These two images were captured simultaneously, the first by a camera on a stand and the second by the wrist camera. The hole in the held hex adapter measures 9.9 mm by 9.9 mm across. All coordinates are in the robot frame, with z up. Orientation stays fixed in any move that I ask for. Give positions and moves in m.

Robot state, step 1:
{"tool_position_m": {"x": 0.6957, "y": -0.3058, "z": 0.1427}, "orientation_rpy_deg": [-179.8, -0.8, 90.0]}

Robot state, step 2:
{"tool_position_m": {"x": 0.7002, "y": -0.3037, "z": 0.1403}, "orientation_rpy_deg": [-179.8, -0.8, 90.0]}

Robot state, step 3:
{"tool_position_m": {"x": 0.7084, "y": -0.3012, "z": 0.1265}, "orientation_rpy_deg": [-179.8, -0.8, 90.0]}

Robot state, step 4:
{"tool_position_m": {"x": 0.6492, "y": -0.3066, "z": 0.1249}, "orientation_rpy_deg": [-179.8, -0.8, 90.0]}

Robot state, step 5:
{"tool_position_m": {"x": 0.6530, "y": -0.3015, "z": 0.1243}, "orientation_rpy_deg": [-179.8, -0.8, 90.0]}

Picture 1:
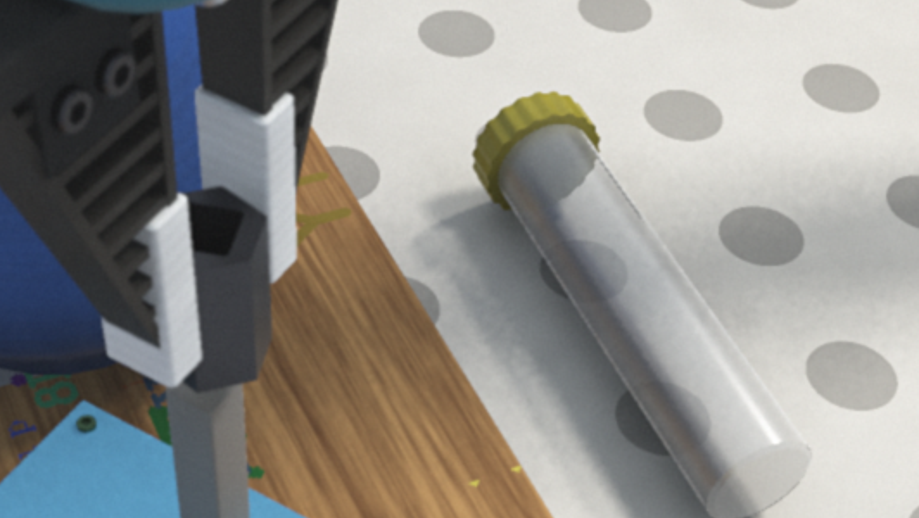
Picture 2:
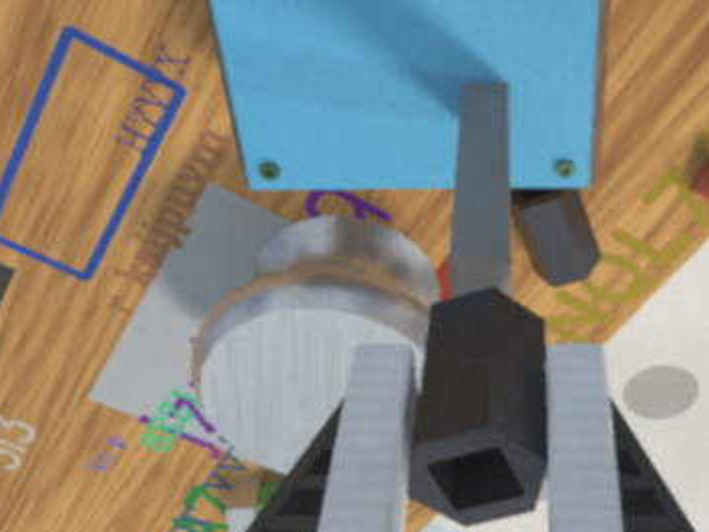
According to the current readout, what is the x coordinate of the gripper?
0.6530
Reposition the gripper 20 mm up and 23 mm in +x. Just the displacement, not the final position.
{"x": 0.0230, "y": 0.0000, "z": 0.0200}
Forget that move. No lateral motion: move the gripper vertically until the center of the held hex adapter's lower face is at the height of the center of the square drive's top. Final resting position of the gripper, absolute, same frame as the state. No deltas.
{"x": 0.6530, "y": -0.3015, "z": 0.1149}
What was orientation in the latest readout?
[-179.8, -0.8, 90.0]
